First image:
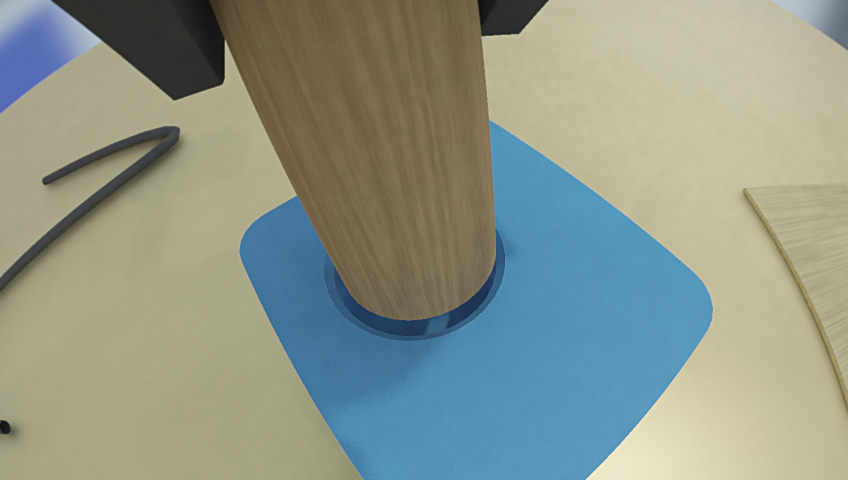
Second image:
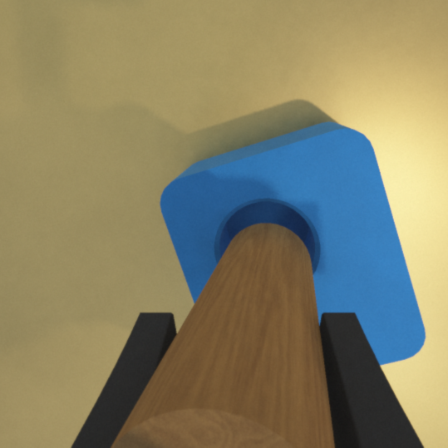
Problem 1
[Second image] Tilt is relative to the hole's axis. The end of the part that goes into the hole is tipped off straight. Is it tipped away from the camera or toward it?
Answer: away
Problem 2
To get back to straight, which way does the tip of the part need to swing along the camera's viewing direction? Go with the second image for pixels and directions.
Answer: Toward the camera
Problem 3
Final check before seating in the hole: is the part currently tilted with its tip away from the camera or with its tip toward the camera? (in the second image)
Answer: It is tilted with its tip 5° away from the camera.
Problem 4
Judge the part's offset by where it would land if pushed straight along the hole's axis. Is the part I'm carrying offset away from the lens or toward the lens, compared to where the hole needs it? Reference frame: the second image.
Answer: It's offset away from the lens.
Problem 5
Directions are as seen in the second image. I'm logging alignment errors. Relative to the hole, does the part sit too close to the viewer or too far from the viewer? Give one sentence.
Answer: It sits too far from the viewer.
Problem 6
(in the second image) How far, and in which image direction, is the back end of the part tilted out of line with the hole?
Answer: 4° to the left
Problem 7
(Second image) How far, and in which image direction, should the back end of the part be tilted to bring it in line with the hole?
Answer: 4° to the right
